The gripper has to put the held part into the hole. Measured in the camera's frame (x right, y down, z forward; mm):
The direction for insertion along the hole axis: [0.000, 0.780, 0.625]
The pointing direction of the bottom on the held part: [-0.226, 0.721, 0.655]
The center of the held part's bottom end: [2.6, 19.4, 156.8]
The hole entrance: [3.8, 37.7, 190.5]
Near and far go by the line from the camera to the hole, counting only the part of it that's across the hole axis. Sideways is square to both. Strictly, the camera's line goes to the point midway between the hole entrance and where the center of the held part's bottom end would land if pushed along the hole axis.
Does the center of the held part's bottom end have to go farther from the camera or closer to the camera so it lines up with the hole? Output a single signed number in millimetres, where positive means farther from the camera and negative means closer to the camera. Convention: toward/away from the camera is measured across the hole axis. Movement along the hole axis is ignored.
14.9

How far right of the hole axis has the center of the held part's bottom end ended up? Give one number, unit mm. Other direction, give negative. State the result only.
-0.8

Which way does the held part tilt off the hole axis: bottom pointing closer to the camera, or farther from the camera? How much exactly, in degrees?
Farther, 3°

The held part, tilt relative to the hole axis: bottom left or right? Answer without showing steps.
Left
